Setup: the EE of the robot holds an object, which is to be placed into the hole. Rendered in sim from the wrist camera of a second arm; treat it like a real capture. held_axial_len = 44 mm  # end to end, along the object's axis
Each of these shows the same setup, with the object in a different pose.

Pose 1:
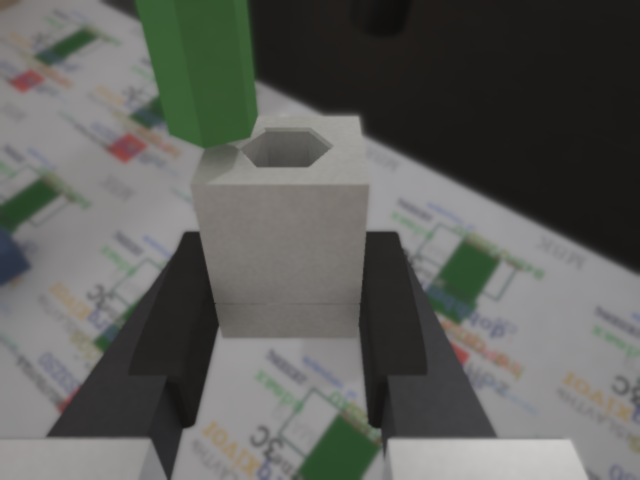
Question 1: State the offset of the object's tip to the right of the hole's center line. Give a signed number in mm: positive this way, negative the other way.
-8.7

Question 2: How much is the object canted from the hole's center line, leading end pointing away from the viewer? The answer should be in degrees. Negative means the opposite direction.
3.8

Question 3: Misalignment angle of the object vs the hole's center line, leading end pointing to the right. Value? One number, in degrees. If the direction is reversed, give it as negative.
0.6

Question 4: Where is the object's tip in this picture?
(215, 124)

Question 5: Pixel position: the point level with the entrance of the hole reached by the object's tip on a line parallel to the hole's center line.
(218, 146)

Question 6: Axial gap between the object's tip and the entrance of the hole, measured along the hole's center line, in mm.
3.2 mm

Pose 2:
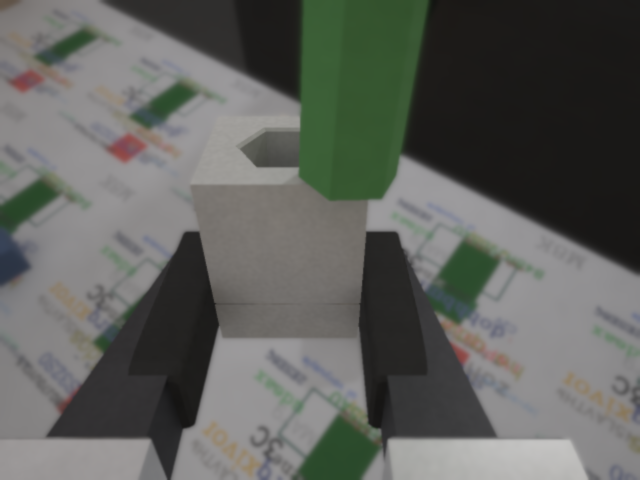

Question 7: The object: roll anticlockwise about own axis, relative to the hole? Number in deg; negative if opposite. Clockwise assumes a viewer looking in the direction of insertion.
6.6

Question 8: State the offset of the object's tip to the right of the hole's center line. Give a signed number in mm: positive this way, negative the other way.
8.0

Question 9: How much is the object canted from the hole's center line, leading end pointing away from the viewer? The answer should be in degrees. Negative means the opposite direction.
-0.2

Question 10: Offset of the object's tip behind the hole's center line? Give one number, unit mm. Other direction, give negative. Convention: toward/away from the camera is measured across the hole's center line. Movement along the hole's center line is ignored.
-8.7

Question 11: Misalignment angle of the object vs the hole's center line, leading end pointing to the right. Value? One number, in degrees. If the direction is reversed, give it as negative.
-3.0

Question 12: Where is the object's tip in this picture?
(348, 176)

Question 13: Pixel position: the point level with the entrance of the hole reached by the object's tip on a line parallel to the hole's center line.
(348, 179)

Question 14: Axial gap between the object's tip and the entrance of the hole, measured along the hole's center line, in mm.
0.5 mm

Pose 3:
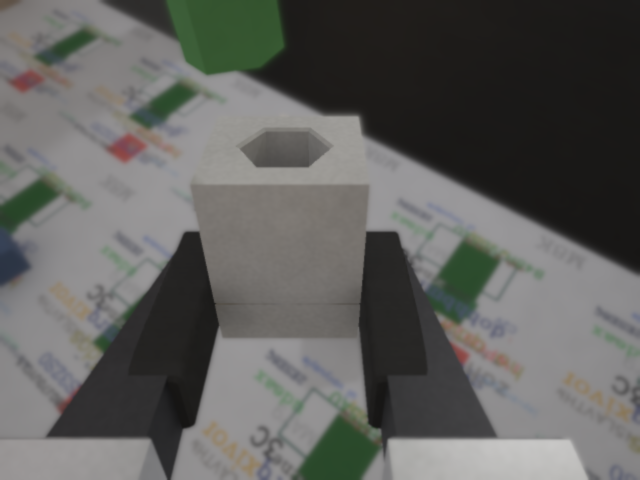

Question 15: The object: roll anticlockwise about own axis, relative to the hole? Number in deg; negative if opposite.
5.9

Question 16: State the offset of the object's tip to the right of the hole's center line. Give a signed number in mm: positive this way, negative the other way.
-5.2

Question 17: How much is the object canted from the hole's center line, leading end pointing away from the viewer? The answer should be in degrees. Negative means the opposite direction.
3.2

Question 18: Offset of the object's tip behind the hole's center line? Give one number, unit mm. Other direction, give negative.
0.9

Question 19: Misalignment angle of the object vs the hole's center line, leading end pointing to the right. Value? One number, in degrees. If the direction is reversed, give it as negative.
6.7

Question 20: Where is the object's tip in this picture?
(234, 54)

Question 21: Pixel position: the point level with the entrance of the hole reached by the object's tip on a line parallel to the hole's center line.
(245, 145)

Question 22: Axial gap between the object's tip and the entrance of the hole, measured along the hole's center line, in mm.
11.7 mm

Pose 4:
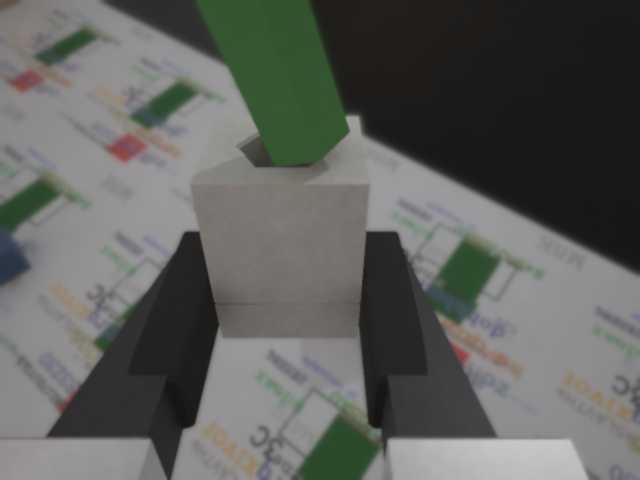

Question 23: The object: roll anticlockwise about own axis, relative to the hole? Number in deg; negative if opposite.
-13.0

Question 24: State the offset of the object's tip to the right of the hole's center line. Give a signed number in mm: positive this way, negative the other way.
2.9

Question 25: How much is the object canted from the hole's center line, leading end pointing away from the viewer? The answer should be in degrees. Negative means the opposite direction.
4.7

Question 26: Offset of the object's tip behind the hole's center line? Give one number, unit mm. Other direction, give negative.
-1.8

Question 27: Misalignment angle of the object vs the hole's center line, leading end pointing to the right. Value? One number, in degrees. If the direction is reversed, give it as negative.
18.4

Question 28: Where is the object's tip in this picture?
(306, 139)

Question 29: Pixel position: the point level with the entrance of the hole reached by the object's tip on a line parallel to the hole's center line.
(306, 151)

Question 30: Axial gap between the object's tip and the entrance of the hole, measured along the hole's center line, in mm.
1.8 mm

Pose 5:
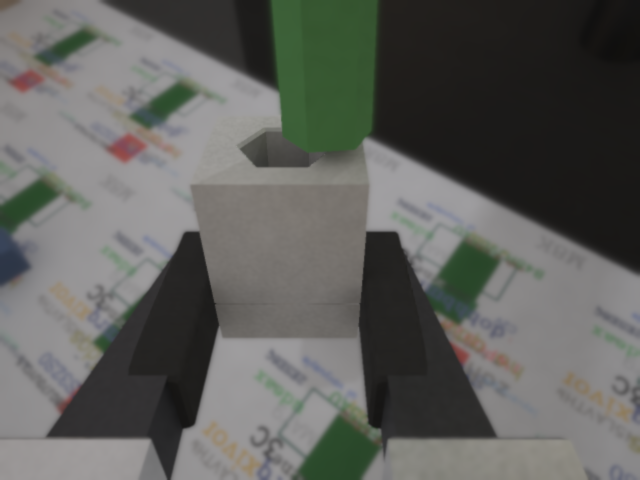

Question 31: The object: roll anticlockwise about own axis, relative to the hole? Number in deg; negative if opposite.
5.1

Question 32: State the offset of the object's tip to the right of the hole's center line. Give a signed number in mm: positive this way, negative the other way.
5.7

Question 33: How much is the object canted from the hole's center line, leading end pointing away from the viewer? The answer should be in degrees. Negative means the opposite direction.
-1.6

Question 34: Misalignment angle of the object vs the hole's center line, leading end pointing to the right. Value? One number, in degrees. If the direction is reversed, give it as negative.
1.5

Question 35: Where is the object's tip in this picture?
(327, 133)

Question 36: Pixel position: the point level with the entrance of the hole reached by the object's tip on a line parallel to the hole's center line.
(327, 145)

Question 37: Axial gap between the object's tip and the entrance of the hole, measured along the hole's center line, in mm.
1.7 mm

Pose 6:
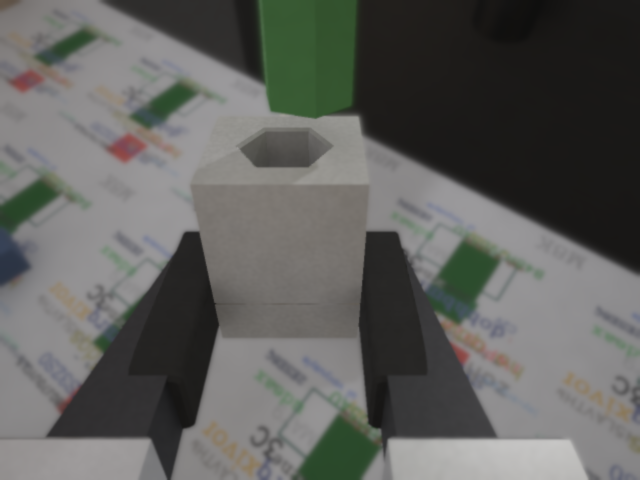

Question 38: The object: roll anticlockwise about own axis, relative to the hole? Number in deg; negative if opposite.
-19.5

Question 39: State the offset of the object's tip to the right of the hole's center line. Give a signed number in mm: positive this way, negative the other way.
3.2

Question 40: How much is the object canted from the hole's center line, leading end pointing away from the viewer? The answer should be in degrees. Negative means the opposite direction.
0.0

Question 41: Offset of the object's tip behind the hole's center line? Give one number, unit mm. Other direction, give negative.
1.3

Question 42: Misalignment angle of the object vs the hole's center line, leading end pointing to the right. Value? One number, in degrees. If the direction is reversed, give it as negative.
0.0

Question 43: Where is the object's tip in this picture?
(307, 99)

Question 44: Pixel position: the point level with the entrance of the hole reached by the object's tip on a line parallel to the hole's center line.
(308, 141)

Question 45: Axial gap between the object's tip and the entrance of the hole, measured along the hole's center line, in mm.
5.8 mm
